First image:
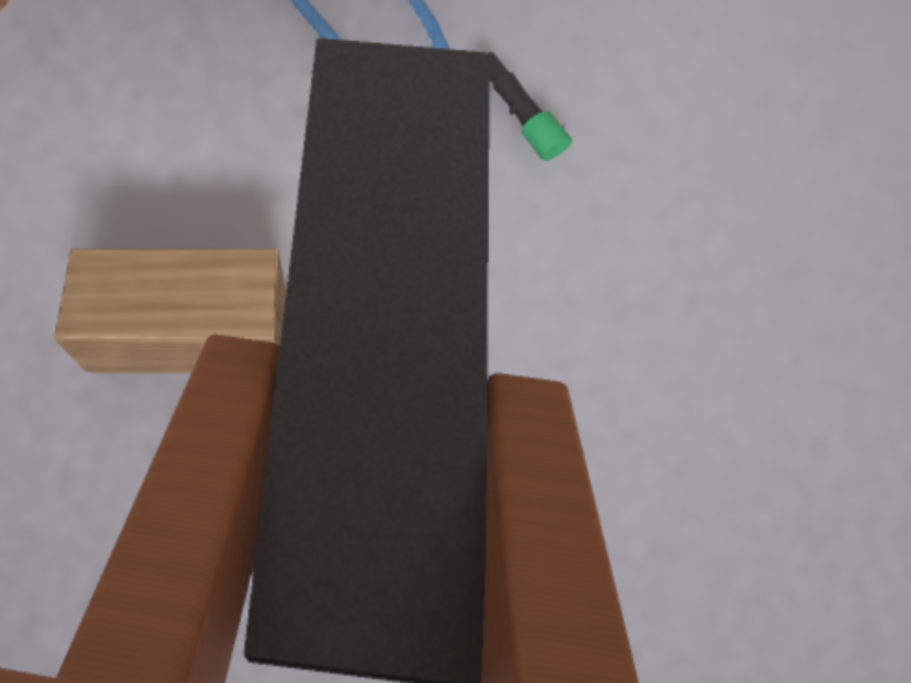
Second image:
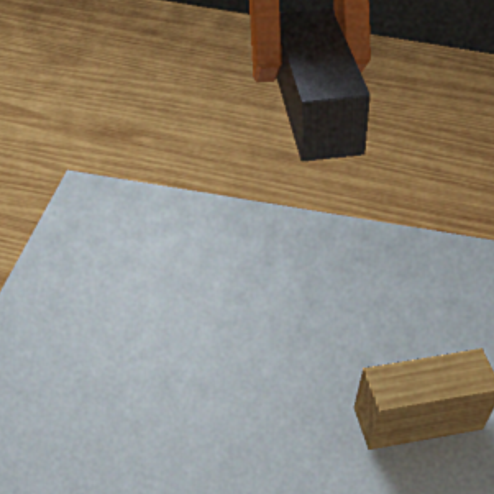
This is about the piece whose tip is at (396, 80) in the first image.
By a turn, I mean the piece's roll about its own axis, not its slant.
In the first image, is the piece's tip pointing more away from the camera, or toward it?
Away
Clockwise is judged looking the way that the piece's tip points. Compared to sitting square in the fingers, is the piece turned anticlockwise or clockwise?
Clockwise
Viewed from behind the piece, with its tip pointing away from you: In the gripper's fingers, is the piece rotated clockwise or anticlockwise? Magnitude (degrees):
Clockwise, 2 deg
